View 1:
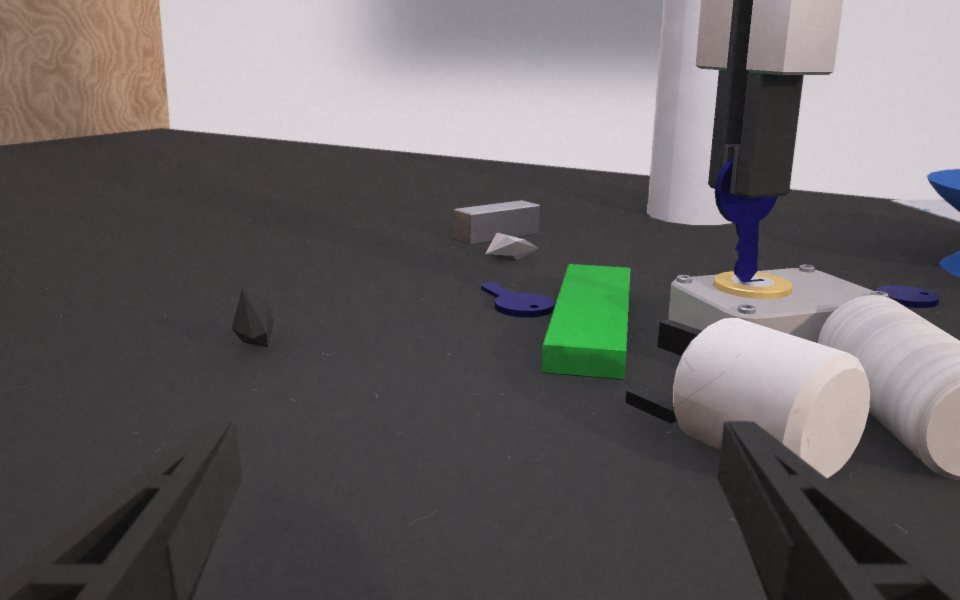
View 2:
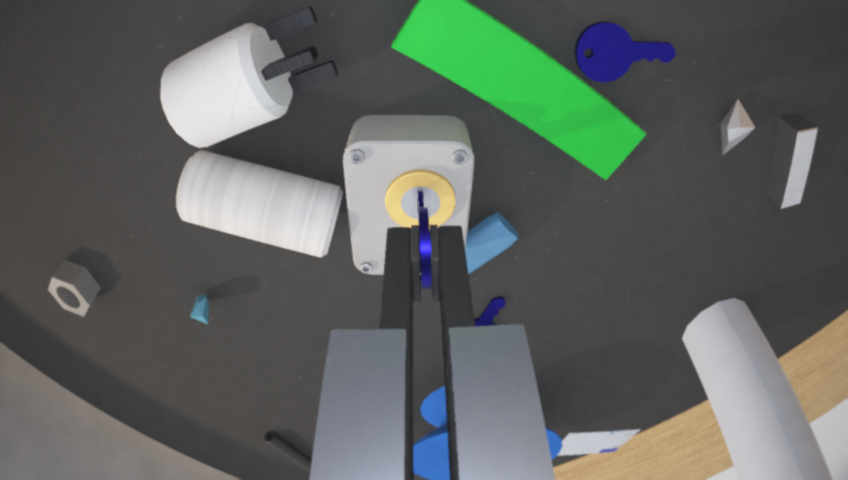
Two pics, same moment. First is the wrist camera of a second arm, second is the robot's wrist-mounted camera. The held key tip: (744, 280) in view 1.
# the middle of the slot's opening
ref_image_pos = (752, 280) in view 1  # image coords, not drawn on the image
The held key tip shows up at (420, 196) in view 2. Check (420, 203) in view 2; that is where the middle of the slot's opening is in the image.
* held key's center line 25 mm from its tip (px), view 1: (746, 211)
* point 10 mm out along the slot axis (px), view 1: (755, 253)
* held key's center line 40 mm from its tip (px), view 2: (425, 262)
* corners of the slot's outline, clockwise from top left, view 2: (417, 192), (423, 192), (423, 213), (417, 213)
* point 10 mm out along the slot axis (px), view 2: (420, 219)
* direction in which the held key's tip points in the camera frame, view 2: [-0.05, -0.57, 0.82]
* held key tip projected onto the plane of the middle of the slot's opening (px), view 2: (420, 195)
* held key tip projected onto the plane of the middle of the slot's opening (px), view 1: (744, 281)
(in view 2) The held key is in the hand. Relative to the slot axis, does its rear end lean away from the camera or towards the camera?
towards
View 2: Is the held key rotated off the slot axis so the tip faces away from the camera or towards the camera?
away
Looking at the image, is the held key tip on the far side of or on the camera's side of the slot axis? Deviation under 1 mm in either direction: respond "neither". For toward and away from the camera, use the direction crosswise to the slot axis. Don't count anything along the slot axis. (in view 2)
camera's side
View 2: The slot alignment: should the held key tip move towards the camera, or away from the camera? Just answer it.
away
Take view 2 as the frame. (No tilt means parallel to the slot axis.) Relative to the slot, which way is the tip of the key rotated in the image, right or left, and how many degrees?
Left, 2 degrees
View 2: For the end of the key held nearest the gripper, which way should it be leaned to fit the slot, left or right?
left
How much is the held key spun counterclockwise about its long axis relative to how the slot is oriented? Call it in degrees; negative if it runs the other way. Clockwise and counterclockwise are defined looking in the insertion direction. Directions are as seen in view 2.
3
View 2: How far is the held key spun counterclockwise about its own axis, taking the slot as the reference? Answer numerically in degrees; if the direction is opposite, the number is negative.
3
